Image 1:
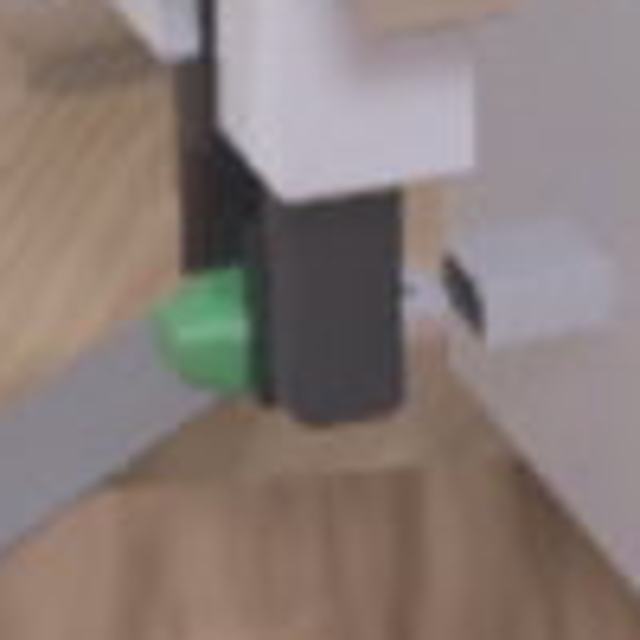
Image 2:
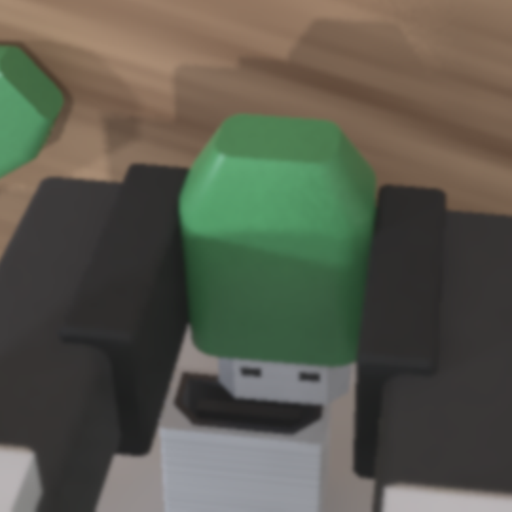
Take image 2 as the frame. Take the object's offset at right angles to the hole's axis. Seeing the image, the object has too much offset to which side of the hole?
The right
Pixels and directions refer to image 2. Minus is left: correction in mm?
-4 mm
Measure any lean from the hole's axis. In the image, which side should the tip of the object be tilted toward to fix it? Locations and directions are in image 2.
Left
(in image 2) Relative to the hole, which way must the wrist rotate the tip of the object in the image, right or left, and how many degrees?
Left, 1.8 degrees
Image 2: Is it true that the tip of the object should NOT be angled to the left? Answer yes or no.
no
